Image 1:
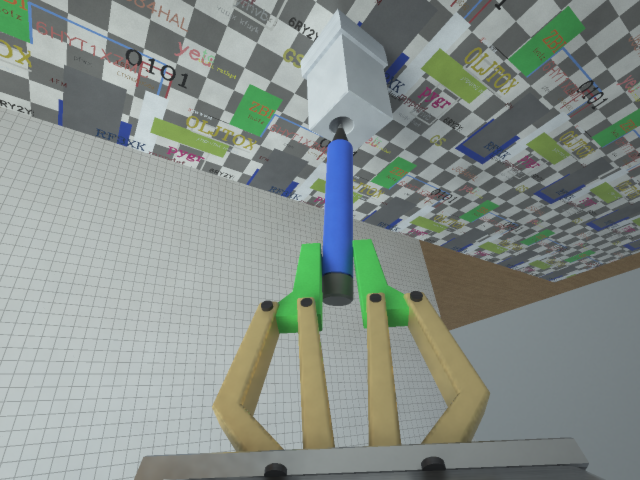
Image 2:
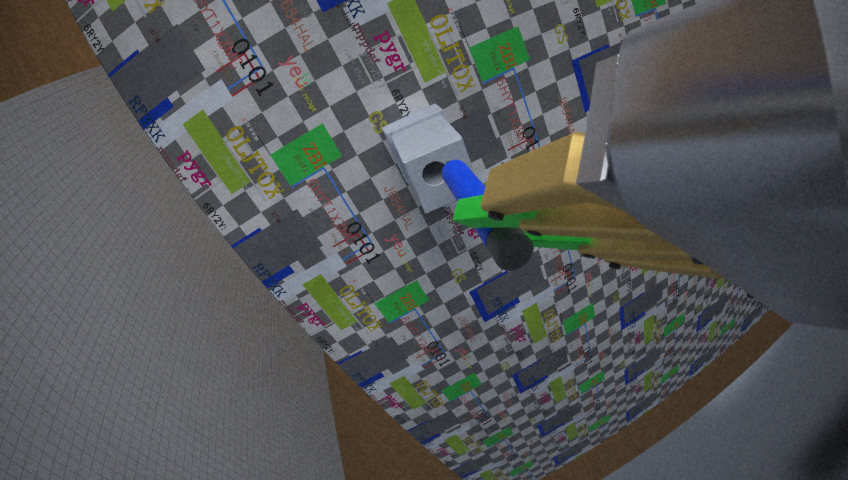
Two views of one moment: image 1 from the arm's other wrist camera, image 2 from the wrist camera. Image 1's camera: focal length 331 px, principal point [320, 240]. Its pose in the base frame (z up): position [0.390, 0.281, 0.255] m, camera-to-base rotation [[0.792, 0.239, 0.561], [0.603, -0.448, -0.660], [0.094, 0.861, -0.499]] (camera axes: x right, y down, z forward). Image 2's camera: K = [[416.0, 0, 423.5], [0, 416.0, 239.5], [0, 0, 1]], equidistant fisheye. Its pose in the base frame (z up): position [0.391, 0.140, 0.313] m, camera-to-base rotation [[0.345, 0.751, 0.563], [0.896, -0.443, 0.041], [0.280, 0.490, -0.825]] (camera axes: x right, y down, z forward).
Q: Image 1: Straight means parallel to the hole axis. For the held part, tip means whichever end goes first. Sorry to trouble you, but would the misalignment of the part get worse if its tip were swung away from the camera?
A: Yes

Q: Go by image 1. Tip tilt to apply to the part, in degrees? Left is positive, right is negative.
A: +5°

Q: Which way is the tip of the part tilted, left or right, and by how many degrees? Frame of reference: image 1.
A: Right, 5 degrees

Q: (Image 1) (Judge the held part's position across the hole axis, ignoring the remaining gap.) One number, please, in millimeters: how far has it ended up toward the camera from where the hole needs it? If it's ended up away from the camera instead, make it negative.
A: +12.8 mm

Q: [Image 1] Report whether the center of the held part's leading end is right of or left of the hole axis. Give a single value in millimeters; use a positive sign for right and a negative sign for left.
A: -0.6
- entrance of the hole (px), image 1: [341, 126]
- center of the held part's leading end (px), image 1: [340, 124]
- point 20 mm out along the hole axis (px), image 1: [343, 148]
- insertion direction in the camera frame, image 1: [-0.04, -0.90, 0.44]
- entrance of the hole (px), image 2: [435, 173]
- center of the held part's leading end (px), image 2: [447, 162]
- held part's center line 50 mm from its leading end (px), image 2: [468, 190]
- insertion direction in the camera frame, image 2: [-0.21, -0.53, 0.83]
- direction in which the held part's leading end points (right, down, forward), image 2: [-0.16, -0.45, 0.88]
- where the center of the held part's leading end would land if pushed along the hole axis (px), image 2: [442, 155]
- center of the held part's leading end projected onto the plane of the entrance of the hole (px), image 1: [339, 111]
